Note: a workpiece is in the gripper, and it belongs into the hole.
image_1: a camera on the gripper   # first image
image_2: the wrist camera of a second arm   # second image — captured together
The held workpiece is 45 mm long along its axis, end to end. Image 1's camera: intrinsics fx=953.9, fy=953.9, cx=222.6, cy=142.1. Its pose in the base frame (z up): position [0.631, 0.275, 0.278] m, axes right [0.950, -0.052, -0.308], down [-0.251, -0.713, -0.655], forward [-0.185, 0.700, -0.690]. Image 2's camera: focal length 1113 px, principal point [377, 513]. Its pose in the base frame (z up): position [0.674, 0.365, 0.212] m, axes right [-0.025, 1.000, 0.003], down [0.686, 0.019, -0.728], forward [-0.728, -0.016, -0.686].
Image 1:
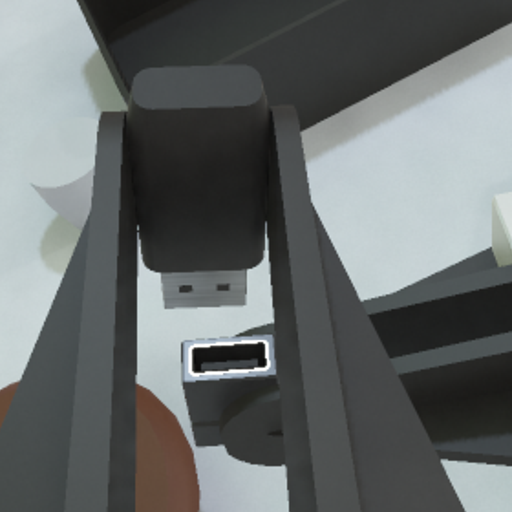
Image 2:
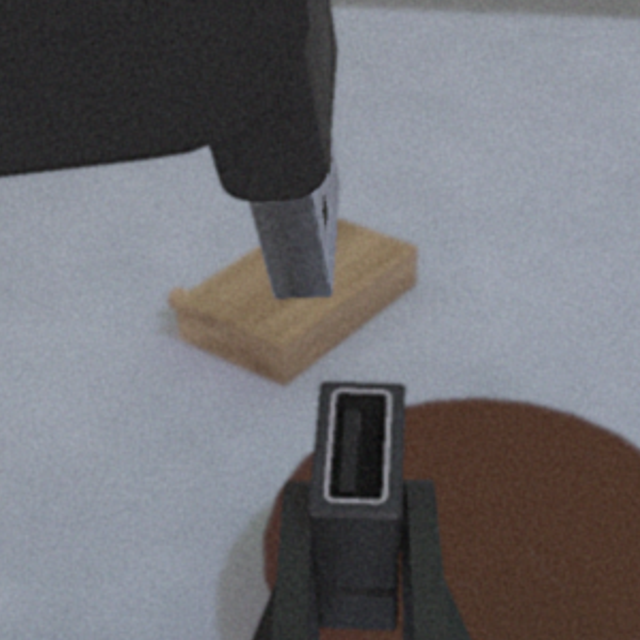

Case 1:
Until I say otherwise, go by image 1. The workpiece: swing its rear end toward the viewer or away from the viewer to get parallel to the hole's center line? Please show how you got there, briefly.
If it were straight, the workpiece would be seen about 36° from end-on
It's seen about 30° from end-on
Its rear end leans 36 - 30 = 6° toward the viewer, so its tip points away from the viewer
So: away

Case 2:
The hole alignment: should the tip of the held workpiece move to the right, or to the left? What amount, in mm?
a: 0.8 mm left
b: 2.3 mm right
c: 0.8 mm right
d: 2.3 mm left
b

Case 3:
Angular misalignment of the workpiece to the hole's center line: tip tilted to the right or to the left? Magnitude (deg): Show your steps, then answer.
Tip at [204, 294]
30 mm back along its center line: [200, 170]
If it were straight, that would be at [181, 154]
The difference has a component of 15.9 px to the right
At about 8.08 px/mm, that's 15.9 / 8.08 = 2.0 mm
Its rear end leans asin(2.0 / 30) = 4° that way, so its tip points to the left
So: 4° left

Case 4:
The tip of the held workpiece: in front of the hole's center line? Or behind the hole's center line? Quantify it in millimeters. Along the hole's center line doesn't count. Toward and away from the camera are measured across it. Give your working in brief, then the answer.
Image 1: tip at [204, 294], hole at [228, 357]
Image 2: tip at [308, 240], hole at [358, 444]
Let g be the gap along the axis, d the offset away from image 1's camera, and s the offset to the right in image 1
s ≈ -2.3 mm
In image 1 it looks 9.5 mm out along the axis: 0.53 g + 0.85 d + 0.01 s = 9.5
In image 2 it looks -3.6 mm across the axis (right is positive): 1.0 d + 0.03 s = -3.6
Solving: g = 23.6 mm, d = -3.5 mm
So: 3.5 mm in front

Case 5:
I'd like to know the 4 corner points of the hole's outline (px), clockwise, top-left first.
[191, 347], [265, 341], [267, 368], [191, 373]

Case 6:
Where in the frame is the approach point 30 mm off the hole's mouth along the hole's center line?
[212, 246]

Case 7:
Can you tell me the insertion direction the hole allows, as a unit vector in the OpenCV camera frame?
[0.08, 0.70, 0.71]

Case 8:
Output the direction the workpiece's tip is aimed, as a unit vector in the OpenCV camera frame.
[0.00, 0.63, 0.78]

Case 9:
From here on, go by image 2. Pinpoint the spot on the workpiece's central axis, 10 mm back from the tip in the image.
[286, 140]

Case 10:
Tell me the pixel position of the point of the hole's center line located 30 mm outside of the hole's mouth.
[353, 192]

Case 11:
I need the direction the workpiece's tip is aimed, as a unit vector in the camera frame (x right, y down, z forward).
[0.10, 0.49, 0.87]

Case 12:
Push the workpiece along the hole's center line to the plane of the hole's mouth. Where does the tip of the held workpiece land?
[321, 427]

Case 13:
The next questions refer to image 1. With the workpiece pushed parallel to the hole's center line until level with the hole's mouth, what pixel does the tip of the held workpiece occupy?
[218, 378]

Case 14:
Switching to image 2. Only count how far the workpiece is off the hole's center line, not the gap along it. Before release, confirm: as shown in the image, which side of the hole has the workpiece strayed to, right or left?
Left

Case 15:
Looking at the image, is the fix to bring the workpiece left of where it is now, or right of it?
The fix is to bring it right.

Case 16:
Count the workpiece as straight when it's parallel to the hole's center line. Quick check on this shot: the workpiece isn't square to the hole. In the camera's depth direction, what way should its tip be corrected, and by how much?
Toward the camera, 4°

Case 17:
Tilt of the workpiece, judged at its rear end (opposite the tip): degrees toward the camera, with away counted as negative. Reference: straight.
4°
